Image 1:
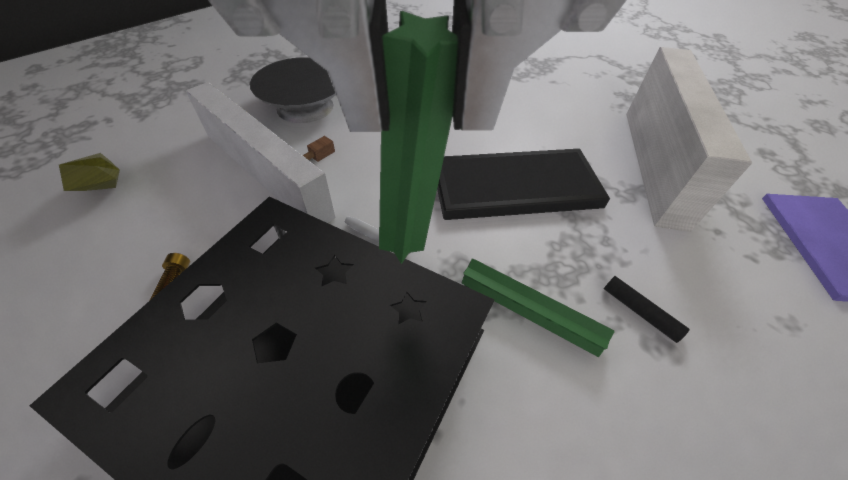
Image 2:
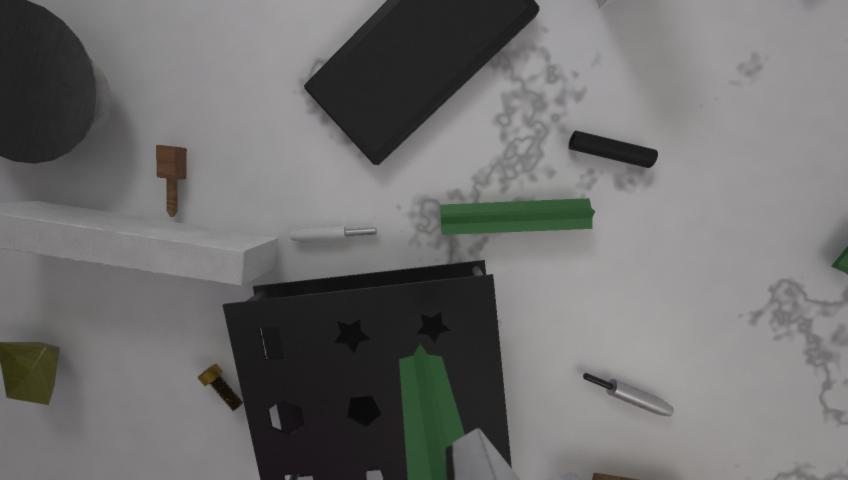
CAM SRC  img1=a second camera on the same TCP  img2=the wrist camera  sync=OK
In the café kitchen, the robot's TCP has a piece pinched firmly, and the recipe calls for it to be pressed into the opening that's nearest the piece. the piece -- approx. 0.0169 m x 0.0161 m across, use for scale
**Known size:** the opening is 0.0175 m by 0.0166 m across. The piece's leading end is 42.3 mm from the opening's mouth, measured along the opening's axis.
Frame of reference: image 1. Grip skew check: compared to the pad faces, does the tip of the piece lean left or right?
Left
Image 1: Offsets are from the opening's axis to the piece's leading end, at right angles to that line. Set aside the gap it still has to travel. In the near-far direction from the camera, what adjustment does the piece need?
Move it nearer the camera.
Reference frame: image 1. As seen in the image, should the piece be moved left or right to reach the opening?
Right
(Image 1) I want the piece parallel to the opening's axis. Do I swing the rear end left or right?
Left
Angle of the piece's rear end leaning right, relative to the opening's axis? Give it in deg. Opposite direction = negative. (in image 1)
5
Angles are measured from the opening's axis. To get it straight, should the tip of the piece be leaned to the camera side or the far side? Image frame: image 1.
Lean it 6° to the camera side.
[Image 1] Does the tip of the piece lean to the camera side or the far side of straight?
It leans to the far side, by 6°.
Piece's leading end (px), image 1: [401, 244]
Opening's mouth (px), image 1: [408, 308]
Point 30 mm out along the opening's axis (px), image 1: [408, 271]
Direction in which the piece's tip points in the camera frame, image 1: [-0.11, 0.54, 0.84]
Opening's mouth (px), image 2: [432, 326]
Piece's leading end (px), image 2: [420, 363]
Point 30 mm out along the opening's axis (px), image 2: [432, 354]
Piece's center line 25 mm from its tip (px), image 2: [427, 402]
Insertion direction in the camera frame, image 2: [0.03, -0.16, 0.99]
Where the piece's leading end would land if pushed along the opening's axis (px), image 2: [423, 323]
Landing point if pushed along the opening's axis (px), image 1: [403, 300]
